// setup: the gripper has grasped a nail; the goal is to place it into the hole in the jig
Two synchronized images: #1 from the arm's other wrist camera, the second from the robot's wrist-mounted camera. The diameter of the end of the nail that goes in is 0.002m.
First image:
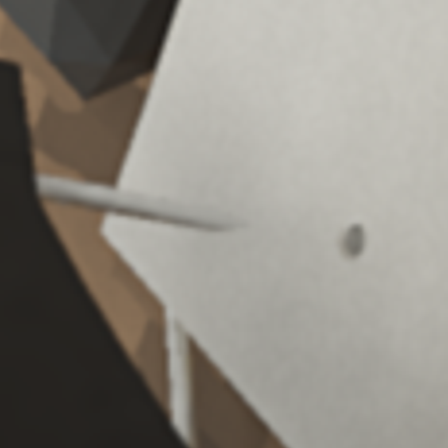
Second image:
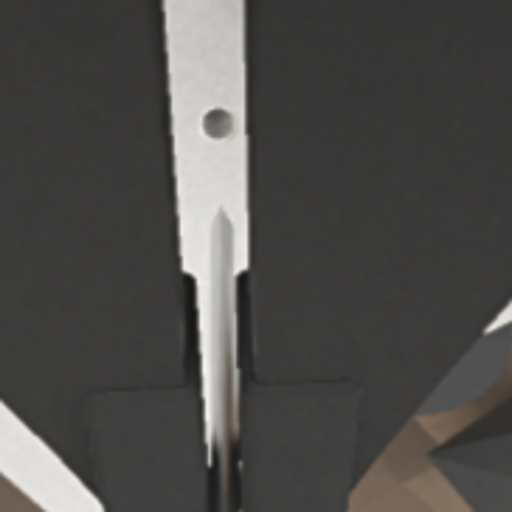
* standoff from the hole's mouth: 11 mm
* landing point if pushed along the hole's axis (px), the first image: (347, 226)

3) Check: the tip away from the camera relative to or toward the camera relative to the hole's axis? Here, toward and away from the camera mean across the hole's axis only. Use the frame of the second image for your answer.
away

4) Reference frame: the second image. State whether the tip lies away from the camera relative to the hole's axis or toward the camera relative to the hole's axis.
away
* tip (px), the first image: (247, 224)

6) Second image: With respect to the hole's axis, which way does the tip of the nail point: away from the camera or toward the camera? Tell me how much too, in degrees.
toward, 7 deg

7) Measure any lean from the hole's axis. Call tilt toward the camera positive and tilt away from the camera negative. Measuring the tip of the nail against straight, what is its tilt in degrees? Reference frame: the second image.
+7°
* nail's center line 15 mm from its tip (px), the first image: (89, 197)
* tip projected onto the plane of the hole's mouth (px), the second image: (218, 140)
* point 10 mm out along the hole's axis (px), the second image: (220, 185)

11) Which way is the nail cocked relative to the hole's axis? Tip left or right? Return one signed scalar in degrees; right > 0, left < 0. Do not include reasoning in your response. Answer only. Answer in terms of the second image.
1
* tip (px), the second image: (221, 206)
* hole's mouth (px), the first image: (351, 239)
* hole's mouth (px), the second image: (217, 126)
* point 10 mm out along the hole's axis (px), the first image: (260, 239)
